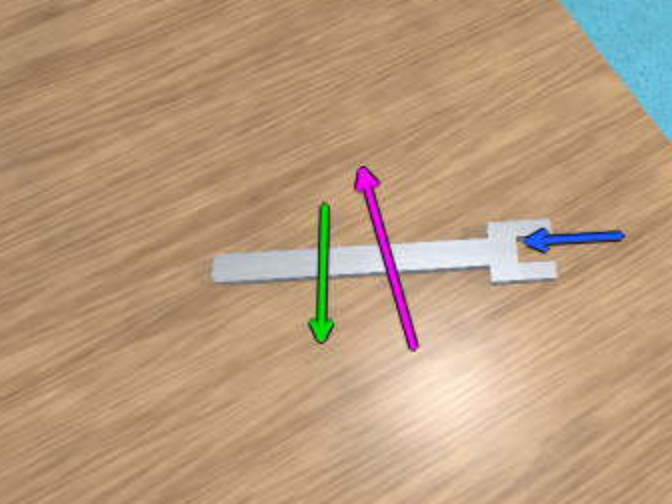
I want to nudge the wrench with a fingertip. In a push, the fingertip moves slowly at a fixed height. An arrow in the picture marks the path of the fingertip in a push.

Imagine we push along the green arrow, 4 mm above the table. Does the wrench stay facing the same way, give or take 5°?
No.
